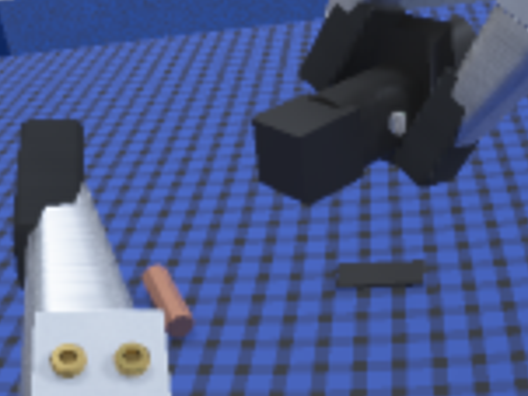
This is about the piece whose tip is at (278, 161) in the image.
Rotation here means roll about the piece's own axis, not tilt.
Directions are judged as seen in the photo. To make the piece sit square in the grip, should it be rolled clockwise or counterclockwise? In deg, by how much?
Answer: Clockwise, 26 degrees
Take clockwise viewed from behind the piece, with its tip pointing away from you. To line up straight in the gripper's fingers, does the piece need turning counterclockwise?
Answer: Yes
